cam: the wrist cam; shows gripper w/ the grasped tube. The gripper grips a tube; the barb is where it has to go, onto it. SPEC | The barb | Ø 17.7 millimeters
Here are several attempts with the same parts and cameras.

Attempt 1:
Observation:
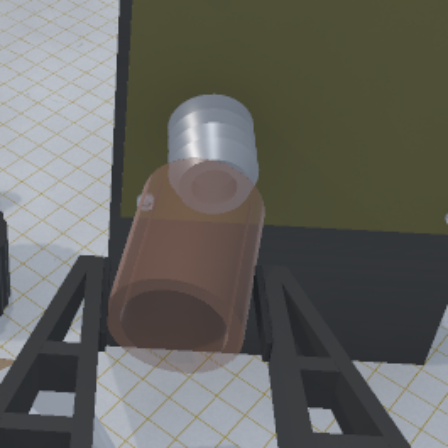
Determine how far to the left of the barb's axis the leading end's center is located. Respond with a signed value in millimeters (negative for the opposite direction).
2.4

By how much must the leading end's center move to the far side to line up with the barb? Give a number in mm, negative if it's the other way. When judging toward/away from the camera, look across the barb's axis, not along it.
-0.4

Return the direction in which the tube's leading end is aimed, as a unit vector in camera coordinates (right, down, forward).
[0.26, -0.63, 0.73]

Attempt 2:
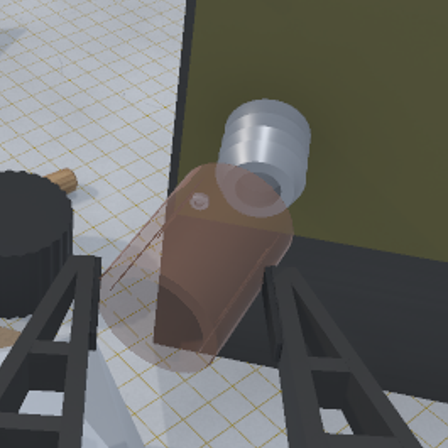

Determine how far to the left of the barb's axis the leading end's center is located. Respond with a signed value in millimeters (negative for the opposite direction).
3.4

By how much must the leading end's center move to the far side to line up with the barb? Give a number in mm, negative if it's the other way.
0.1

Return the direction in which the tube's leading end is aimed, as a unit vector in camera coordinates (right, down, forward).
[0.55, -0.55, 0.63]

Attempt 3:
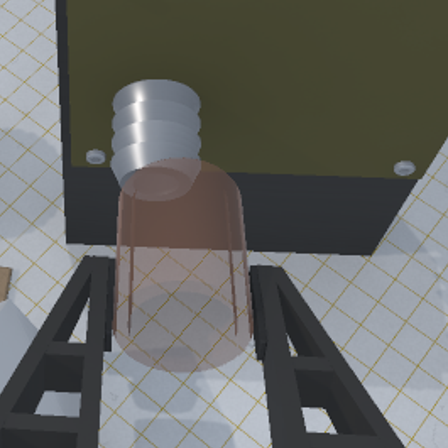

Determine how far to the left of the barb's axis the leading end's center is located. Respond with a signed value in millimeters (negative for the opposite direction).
-4.6

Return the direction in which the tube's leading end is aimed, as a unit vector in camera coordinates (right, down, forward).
[0.07, -0.64, 0.76]

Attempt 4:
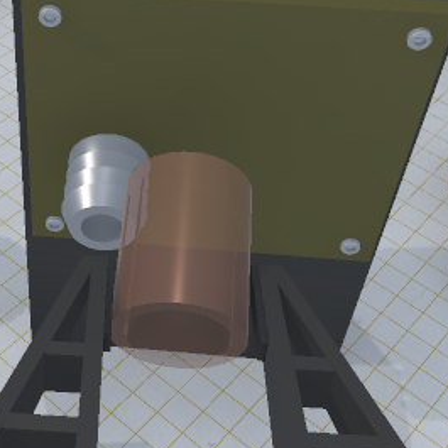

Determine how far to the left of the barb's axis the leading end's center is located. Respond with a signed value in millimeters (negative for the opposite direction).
-16.3

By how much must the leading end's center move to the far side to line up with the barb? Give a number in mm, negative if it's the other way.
15.9

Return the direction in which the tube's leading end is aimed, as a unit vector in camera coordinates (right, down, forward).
[0.13, -0.79, 0.60]

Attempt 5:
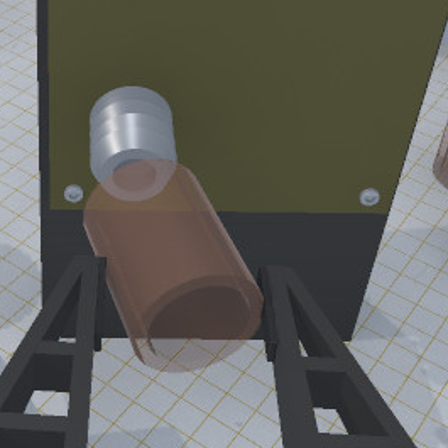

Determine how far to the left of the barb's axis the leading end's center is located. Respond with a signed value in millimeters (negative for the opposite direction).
-1.0

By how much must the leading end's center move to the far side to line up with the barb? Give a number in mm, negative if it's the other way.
1.3

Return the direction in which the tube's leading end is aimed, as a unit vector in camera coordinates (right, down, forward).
[-0.26, -0.61, 0.75]

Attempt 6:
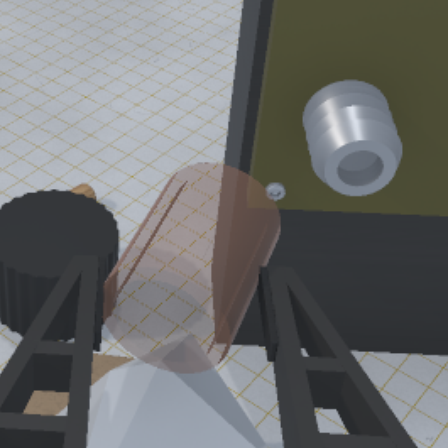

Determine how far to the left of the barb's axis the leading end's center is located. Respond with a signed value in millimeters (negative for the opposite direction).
27.3

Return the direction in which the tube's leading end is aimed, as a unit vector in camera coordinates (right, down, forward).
[0.42, -0.55, 0.72]

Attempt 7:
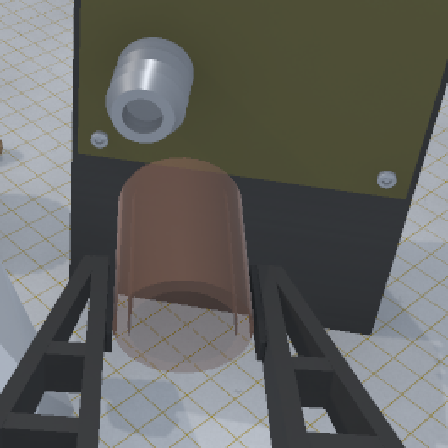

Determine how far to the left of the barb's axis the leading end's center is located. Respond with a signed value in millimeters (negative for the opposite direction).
-11.4

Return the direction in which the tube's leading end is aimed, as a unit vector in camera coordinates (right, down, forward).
[0.07, -0.64, 0.76]

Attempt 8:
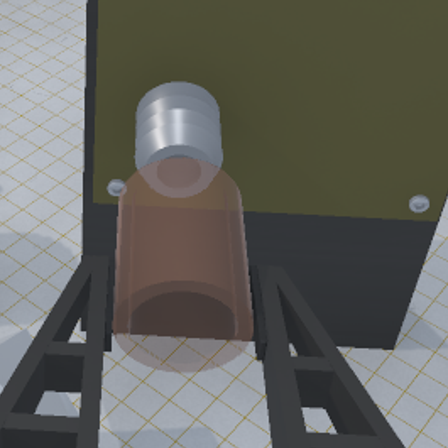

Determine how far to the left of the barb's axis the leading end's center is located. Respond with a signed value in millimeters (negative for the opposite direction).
0.0

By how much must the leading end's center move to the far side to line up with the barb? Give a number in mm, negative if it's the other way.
0.0

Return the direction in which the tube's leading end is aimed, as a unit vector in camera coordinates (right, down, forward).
[0.07, -0.64, 0.76]
